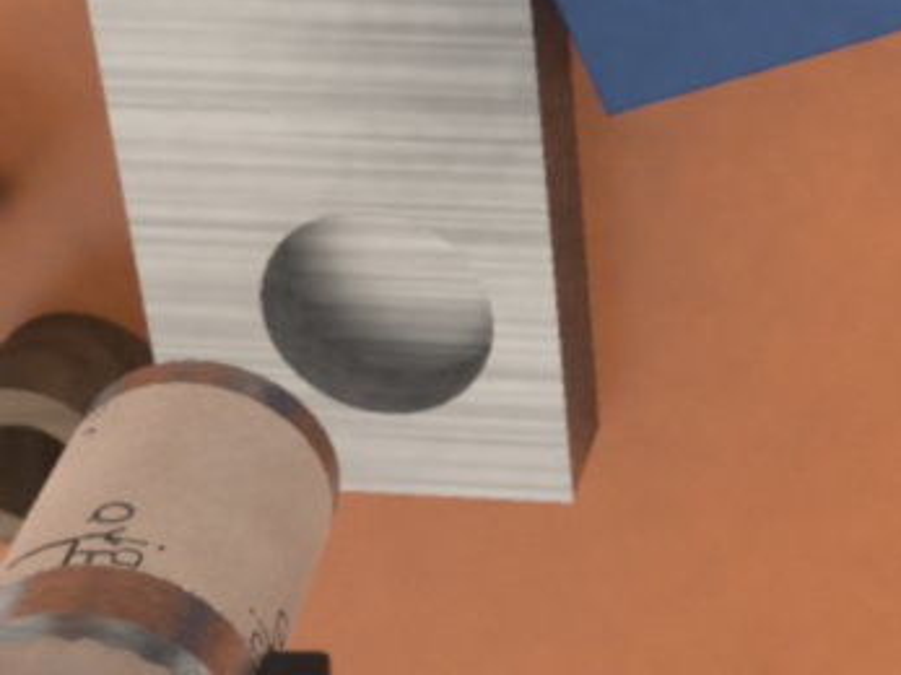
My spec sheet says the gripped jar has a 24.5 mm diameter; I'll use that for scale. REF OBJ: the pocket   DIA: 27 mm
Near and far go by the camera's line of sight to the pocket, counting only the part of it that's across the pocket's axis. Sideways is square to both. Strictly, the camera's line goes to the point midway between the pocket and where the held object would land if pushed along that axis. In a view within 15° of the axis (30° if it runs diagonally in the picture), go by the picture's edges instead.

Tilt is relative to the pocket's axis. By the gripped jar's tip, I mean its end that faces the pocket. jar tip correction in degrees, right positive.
5
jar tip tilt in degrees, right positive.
-5
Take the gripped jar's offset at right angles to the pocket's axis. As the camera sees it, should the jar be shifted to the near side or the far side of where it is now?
the far side
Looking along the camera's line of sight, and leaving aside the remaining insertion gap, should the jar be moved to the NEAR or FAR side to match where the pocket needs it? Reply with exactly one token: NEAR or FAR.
FAR
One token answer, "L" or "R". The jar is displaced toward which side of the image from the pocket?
L
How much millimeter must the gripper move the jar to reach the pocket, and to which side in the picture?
7 mm to the right
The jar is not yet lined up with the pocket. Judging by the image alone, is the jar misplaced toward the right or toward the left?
Toward the left
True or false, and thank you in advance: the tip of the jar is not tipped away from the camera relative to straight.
False
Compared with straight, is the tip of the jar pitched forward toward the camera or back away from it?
The tip is pitched back away from the camera.
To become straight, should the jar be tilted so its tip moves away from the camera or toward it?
It should be tilted so its tip moves toward the camera.
